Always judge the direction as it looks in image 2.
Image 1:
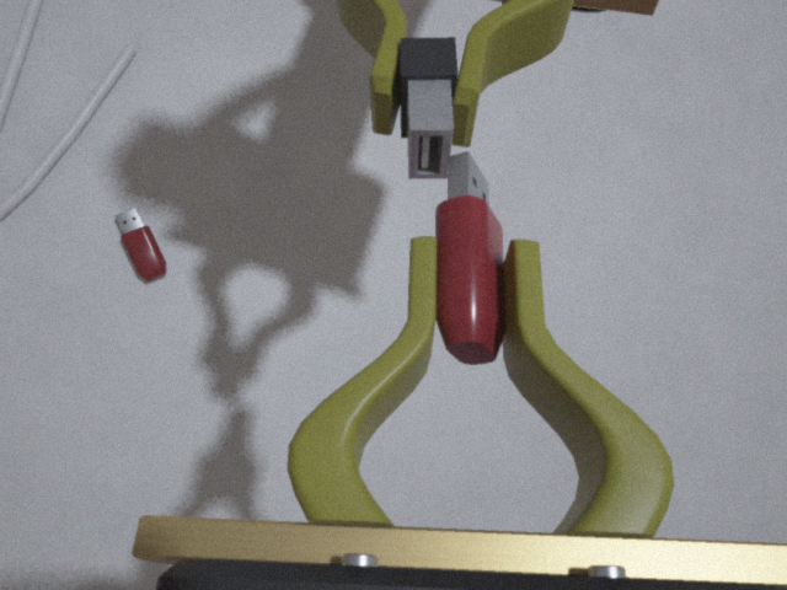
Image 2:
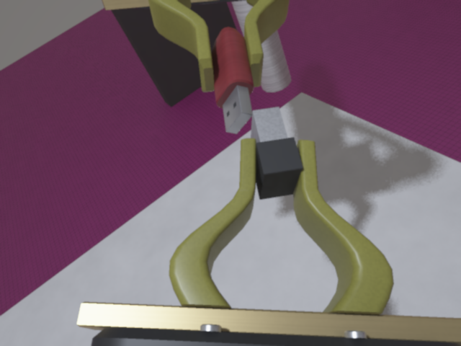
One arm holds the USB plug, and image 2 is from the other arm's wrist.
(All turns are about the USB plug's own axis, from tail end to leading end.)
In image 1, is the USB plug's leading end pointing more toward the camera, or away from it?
Away
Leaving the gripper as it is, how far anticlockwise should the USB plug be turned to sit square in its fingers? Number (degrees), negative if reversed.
27
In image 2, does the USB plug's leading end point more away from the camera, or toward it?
Toward
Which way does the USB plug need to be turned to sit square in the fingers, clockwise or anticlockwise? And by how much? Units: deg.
27° anticlockwise
